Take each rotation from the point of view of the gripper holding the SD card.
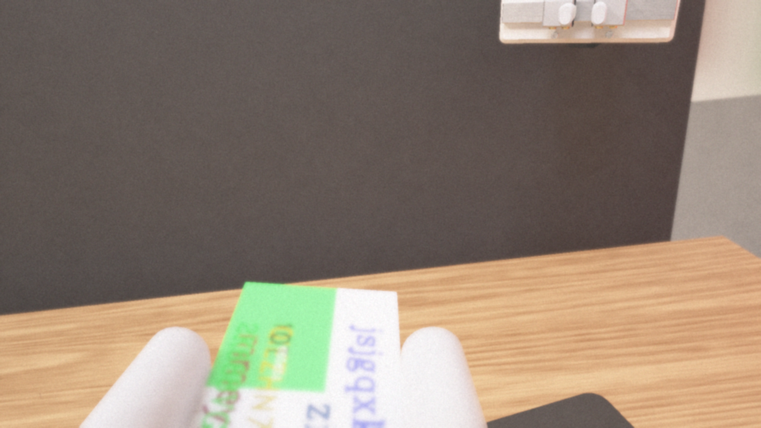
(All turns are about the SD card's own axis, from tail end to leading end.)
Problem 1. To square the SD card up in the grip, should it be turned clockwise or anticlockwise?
Anticlockwise
